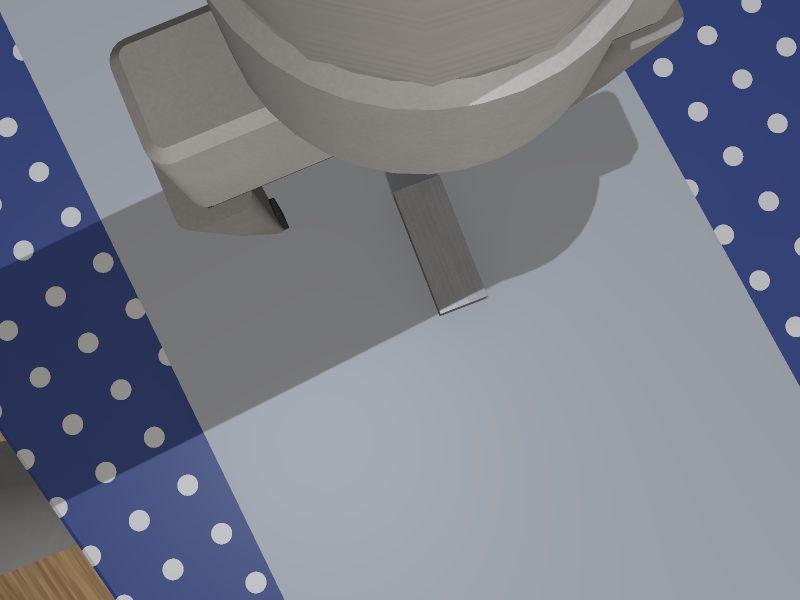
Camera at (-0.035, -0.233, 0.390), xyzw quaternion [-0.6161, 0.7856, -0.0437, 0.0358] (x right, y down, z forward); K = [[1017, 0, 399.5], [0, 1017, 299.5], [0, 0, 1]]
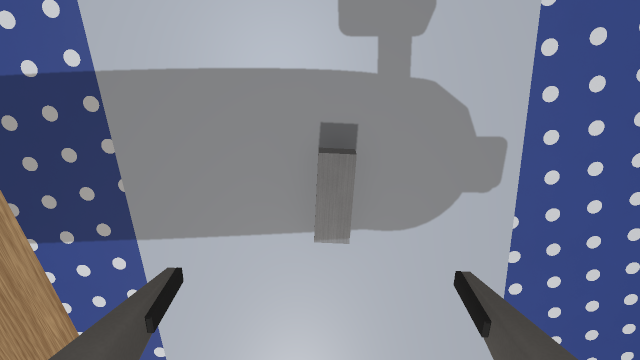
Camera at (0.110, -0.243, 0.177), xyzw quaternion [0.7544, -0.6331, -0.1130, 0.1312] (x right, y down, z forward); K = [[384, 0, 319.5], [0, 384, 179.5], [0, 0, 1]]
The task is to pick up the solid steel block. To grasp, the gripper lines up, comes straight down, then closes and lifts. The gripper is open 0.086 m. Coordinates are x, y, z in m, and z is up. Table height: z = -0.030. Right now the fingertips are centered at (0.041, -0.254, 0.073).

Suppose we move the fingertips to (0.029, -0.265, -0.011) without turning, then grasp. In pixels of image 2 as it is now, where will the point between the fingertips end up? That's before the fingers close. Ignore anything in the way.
(334, 207)

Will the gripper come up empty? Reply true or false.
true
